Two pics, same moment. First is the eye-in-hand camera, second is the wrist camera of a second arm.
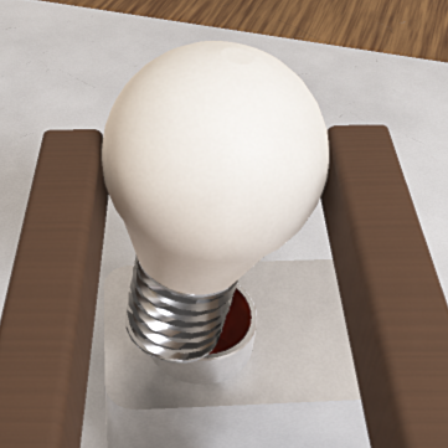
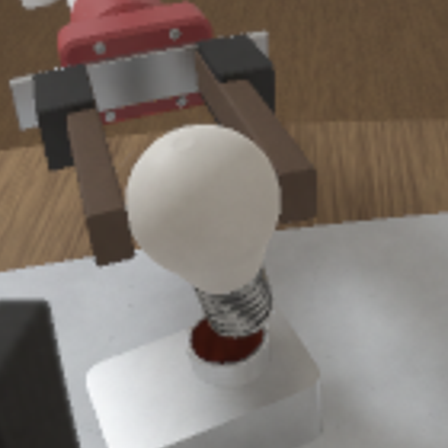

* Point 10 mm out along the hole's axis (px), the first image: [204, 288]
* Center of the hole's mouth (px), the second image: [226, 335]
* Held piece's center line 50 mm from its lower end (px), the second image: [207, 214]
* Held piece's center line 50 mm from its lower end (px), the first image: [208, 176]
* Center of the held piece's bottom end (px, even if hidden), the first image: [172, 326]
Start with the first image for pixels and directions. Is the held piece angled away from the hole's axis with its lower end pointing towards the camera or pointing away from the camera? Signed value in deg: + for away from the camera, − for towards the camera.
-4
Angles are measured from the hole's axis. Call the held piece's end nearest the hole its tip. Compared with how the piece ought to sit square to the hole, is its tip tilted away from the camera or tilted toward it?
Toward it
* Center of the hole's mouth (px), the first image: [201, 312]
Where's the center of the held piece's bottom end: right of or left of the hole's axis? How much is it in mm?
Left, 7.5 mm
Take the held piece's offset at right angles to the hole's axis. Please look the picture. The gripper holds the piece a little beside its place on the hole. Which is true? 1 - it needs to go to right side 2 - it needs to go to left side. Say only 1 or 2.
1
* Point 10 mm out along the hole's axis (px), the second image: [222, 316]
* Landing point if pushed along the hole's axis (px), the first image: [171, 332]
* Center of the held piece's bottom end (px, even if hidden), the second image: [241, 311]
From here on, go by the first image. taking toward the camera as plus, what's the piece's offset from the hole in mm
+7.6 mm
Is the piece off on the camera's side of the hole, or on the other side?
the camera's side
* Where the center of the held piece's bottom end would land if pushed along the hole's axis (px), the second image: [241, 316]
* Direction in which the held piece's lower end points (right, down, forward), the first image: [-0.15, 0.79, 0.59]
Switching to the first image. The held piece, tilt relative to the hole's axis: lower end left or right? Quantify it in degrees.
Left, 7°
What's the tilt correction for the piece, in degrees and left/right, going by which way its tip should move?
7° right
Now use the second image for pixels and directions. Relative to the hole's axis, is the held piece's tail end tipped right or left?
Left
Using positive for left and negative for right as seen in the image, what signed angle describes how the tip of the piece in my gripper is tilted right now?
-6°
